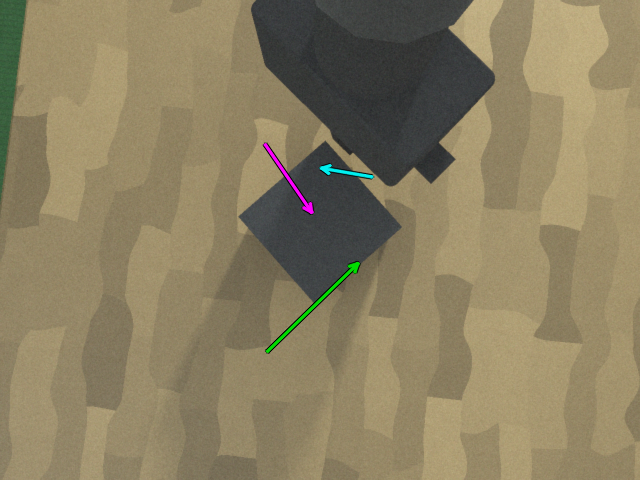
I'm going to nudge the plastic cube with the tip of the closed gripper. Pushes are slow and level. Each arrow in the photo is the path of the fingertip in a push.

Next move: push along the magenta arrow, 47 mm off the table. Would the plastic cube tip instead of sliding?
No.
